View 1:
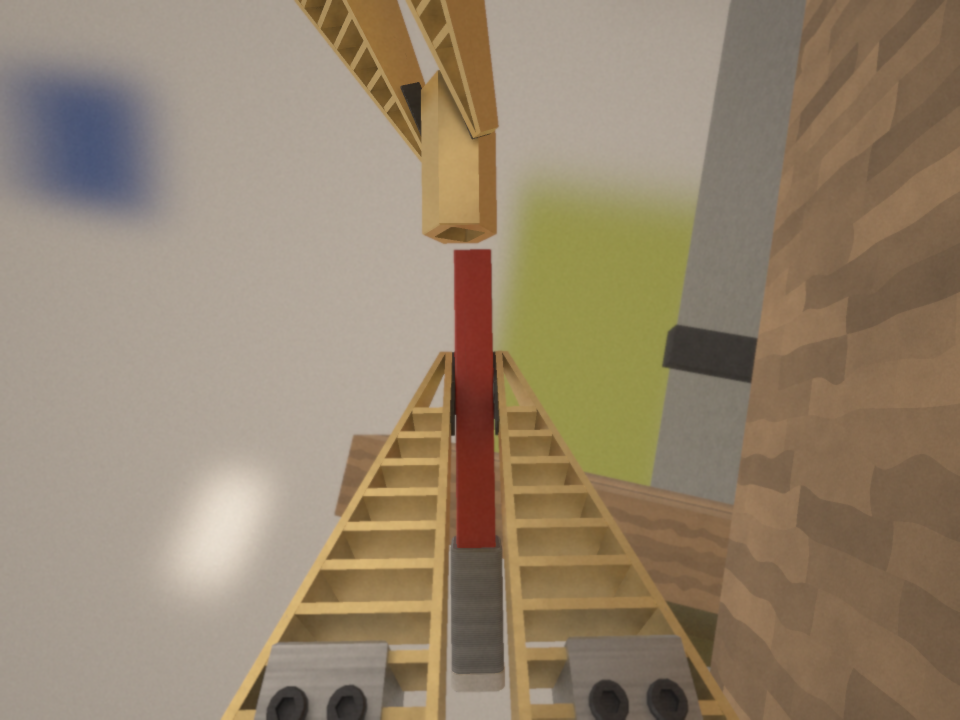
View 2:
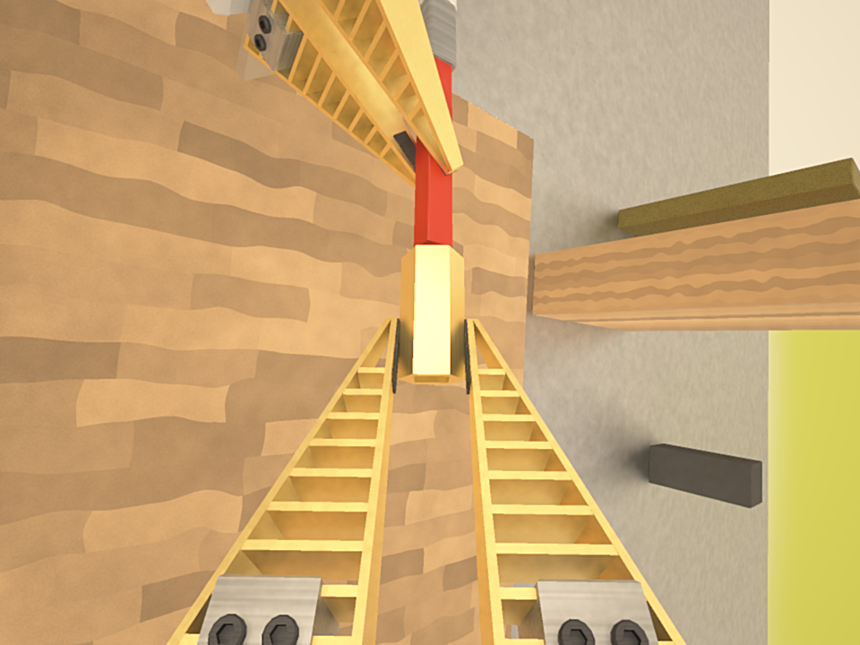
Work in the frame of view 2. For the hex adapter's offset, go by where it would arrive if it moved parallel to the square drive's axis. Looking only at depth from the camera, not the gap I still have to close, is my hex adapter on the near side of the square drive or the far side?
It's on the near side.

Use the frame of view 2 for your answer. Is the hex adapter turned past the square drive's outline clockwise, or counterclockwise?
counterclockwise

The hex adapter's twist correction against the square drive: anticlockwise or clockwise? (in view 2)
The twist correction is clockwise.

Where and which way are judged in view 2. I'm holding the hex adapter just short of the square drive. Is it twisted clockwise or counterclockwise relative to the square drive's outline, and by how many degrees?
Counterclockwise, 31 degrees.
